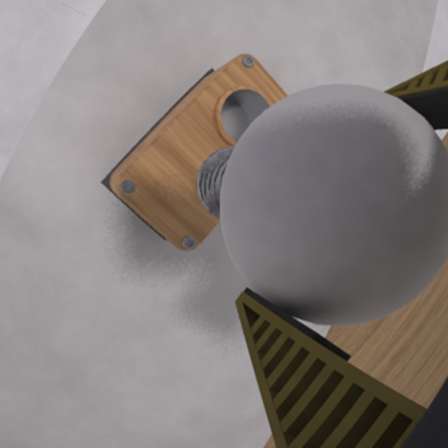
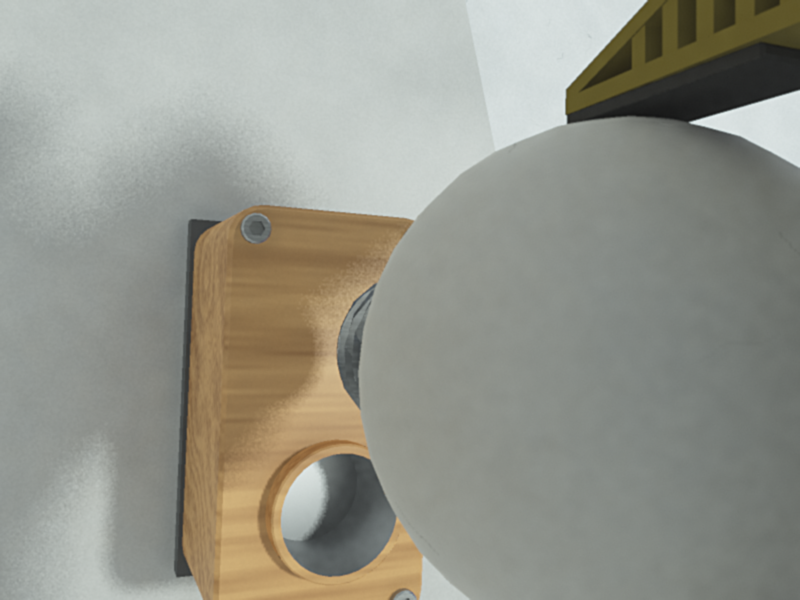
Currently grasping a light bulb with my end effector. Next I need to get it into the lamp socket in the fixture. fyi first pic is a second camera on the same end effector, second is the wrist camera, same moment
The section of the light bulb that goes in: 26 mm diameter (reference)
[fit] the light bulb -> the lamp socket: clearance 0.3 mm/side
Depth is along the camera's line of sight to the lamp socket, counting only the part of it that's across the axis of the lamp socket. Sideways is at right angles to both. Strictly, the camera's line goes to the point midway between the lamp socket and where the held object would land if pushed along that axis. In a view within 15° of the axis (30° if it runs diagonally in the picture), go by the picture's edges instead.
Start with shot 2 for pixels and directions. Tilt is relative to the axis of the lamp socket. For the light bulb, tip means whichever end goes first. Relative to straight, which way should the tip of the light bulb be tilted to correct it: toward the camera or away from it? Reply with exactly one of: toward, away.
toward
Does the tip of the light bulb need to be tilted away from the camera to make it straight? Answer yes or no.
no
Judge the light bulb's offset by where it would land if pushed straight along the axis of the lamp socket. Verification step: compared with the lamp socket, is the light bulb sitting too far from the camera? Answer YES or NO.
NO
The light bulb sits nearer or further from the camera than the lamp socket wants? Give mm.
Nearer, 18.4 mm.
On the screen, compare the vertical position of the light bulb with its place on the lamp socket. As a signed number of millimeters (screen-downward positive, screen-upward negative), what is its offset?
-32.9 mm
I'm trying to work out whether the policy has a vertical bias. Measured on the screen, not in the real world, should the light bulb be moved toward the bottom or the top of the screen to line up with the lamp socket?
Bottom
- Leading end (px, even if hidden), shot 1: [229, 182]
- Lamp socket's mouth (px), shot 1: [247, 116]
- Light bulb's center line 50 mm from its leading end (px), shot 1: [319, 201]
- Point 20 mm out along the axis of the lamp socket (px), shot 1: [267, 110]
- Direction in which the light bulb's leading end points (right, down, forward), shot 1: [-0.42, -0.04, 0.91]
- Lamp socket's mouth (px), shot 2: [341, 514]
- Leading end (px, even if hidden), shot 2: [405, 351]
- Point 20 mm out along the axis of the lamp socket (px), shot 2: [375, 542]
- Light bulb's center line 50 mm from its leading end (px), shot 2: [574, 373]
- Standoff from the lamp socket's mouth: 35.9 mm
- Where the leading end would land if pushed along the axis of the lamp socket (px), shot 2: [337, 340]
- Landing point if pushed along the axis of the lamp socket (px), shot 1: [197, 179]
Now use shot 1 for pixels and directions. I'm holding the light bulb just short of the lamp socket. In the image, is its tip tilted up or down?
Up
